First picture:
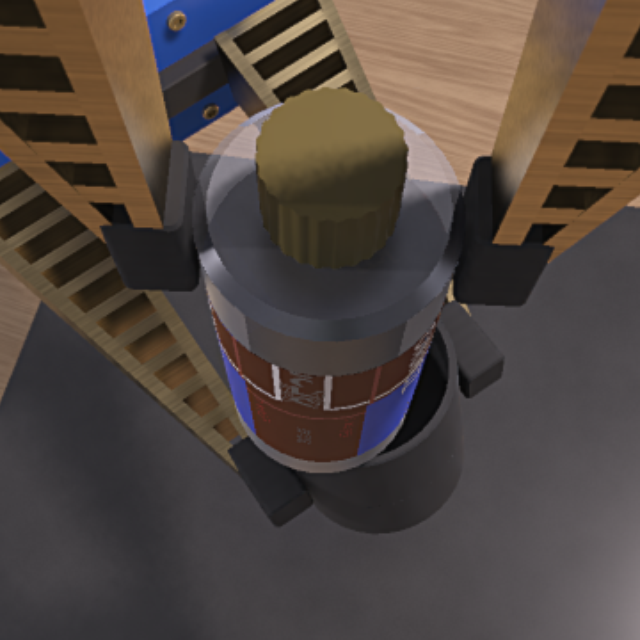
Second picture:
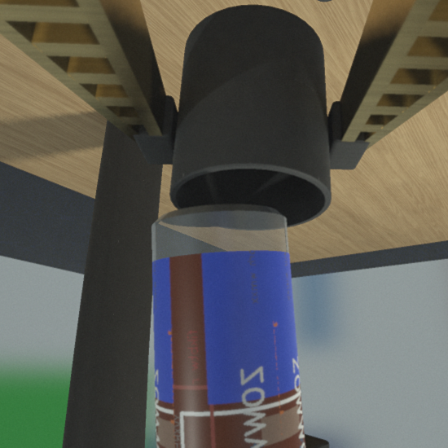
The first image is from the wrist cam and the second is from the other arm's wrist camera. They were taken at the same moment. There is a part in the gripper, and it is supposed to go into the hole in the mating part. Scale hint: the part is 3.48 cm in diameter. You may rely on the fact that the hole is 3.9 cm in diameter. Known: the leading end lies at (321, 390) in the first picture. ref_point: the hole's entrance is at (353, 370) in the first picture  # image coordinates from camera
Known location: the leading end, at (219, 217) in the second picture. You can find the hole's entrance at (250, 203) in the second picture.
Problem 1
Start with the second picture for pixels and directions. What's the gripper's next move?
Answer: Swing the part's tail end 6° to the left and 11° nearer to the camera, pivoting on its leading end. Move the part 8.0 mm to the right and 1.8 mm nearer to the camera. Then guide it straight in.
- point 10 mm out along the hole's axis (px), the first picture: (346, 348)
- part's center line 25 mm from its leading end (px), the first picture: (323, 345)
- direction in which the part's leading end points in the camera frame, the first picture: [-0.03, 0.30, 0.95]
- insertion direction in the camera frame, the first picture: [0.15, 0.40, 0.90]
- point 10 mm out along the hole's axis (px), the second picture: (249, 239)
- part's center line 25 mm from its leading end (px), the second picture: (224, 314)
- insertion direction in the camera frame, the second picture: [0.01, -0.93, 0.38]
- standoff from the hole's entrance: 3.4 mm
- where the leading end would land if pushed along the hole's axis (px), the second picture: (220, 205)
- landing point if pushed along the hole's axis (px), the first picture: (324, 397)
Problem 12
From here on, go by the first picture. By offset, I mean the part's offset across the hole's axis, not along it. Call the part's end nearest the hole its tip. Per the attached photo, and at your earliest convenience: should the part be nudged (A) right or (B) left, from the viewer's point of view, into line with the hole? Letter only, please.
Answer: A
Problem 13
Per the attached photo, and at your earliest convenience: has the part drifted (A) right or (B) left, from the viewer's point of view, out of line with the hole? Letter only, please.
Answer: B
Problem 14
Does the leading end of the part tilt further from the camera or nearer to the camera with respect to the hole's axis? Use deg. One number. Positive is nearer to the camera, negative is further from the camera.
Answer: -9
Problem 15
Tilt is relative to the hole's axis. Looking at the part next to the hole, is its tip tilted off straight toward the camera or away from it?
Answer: Its tip is tilted off away from the camera.
